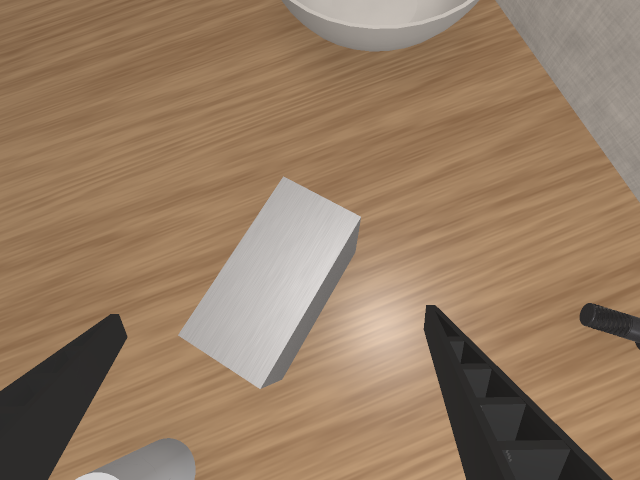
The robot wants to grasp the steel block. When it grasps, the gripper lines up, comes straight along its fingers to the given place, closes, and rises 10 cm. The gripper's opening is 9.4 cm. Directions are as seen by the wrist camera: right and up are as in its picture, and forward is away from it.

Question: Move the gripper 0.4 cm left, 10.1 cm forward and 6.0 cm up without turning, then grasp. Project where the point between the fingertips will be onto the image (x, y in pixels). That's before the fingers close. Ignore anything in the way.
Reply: (287, 179)

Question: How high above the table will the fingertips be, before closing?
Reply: 7.1 cm

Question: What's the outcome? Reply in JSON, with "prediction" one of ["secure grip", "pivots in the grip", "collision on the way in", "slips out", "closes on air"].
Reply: {"prediction": "slips out"}

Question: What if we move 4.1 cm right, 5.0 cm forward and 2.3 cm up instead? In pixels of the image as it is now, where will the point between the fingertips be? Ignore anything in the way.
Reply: (378, 246)

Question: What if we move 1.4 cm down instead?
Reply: (271, 367)

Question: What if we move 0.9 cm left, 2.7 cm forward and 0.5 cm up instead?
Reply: (257, 292)

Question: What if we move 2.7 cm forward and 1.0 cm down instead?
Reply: (280, 333)
